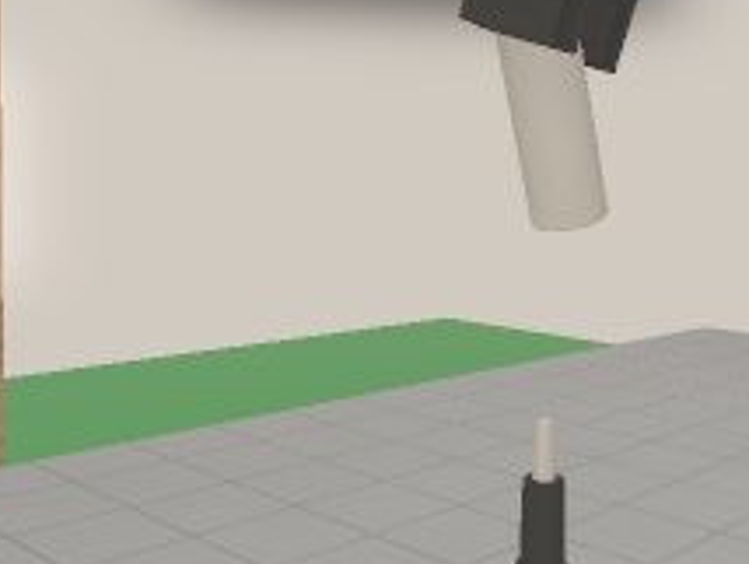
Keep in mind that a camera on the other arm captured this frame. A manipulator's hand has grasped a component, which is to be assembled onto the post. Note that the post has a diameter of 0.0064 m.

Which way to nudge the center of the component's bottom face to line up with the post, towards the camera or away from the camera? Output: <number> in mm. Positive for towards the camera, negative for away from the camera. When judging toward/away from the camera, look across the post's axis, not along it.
-8.5
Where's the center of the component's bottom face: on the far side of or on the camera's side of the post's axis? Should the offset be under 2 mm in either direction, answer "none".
camera's side
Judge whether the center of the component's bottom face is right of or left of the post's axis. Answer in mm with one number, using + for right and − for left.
2.6
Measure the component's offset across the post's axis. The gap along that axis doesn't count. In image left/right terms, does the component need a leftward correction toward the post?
Yes
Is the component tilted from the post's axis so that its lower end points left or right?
right
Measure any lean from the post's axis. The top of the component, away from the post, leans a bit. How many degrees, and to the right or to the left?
11.2° to the left
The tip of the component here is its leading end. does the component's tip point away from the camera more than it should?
yes
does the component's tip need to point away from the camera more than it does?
no
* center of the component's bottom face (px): [570, 218]
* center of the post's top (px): [545, 420]
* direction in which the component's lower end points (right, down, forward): [0.18, 0.93, 0.31]
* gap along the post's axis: 28.2 mm
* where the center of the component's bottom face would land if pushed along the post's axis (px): [564, 437]
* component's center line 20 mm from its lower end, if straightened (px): [574, 59]
